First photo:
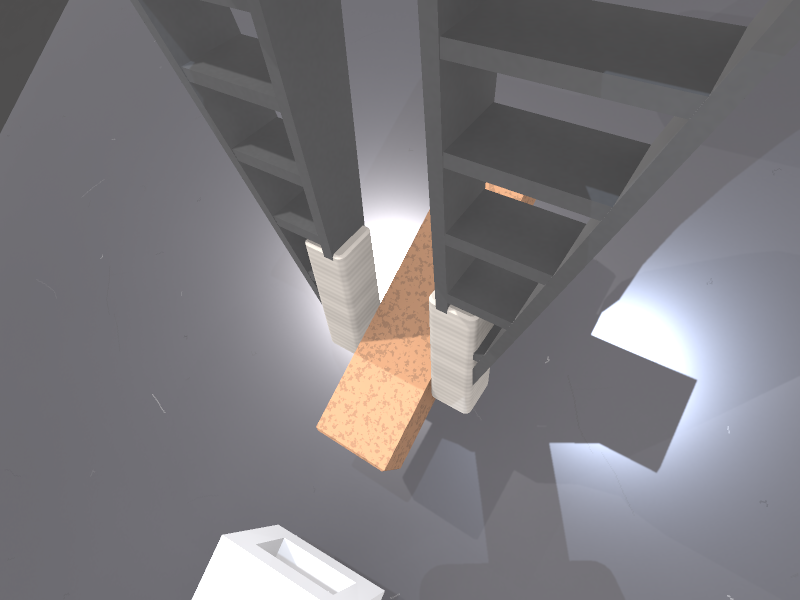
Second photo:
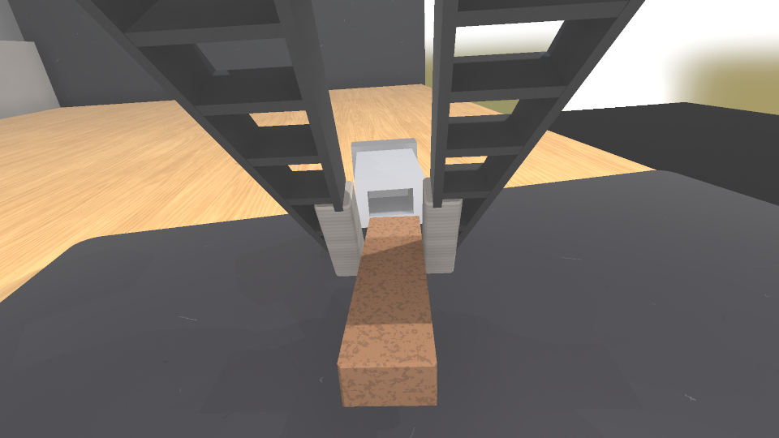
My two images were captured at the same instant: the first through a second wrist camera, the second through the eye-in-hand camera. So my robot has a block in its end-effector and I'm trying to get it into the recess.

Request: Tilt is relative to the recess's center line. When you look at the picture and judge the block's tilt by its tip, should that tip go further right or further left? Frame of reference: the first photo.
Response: The tip should go further right.
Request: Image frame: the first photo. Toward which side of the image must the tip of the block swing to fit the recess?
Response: Right
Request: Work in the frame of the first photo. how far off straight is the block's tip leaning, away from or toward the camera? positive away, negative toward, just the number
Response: +5°
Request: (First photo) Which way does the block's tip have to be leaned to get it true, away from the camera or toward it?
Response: Toward
